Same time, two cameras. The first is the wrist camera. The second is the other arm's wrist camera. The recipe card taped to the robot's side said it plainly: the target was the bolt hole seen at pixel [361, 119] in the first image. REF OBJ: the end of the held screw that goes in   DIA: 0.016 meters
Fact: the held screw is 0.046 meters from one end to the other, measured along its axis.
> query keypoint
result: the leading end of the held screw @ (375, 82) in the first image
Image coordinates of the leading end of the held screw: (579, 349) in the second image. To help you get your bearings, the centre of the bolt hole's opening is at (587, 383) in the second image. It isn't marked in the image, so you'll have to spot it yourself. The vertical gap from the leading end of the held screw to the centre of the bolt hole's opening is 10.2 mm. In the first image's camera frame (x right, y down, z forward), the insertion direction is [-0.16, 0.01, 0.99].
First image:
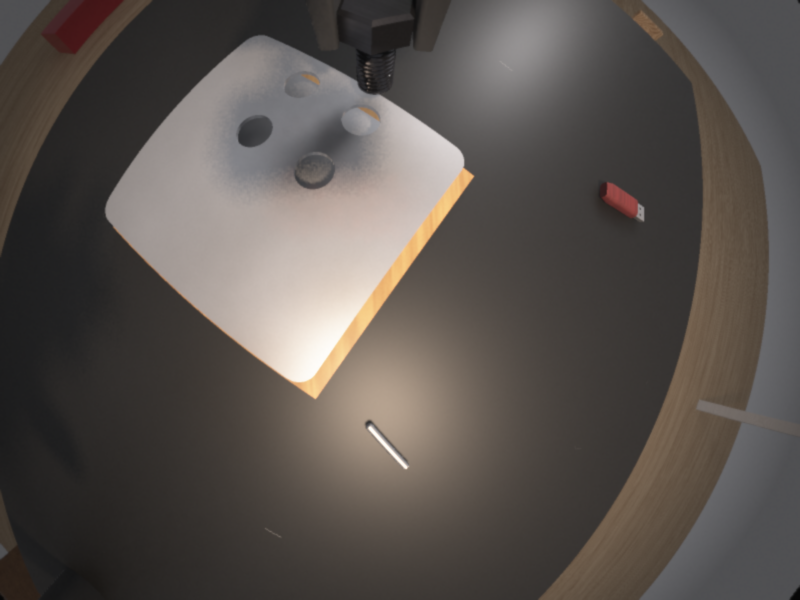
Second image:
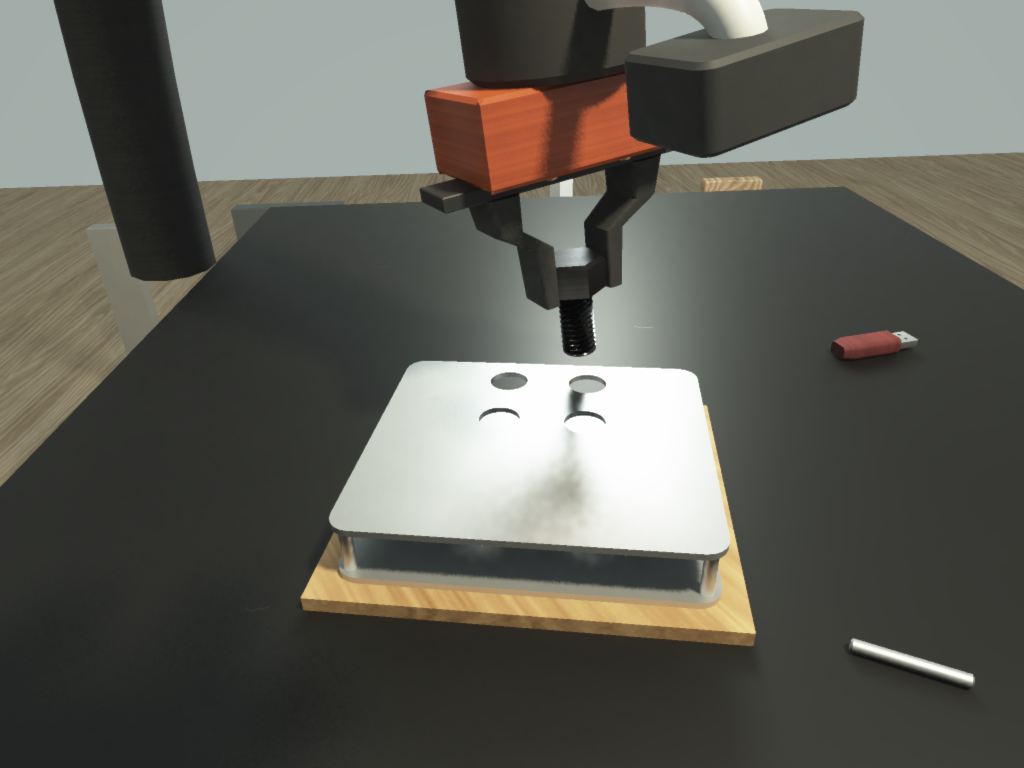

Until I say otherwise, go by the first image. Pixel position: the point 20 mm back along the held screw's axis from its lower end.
(375, 51)
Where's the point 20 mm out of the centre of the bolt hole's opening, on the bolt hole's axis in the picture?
(364, 93)
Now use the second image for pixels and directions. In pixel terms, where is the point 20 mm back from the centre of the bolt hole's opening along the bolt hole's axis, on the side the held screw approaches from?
(588, 344)
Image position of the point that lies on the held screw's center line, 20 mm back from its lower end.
(576, 310)
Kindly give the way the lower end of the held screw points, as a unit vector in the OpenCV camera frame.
[0.12, 0.86, 0.50]
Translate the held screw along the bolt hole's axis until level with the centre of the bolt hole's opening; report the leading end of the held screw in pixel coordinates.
(579, 368)
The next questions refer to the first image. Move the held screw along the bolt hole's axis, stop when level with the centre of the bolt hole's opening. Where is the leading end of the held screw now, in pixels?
(372, 95)
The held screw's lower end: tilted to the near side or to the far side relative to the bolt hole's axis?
Near side
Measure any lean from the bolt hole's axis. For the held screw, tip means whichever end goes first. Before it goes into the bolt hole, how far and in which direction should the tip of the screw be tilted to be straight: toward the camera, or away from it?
2° away from the camera
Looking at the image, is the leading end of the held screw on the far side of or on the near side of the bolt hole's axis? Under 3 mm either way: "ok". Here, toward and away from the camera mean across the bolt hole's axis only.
Far side
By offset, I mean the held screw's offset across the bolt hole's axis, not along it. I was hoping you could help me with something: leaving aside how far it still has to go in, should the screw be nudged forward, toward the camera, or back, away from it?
forward
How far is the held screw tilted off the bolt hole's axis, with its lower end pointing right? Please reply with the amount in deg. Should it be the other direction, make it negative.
5
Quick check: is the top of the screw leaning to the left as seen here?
Yes.
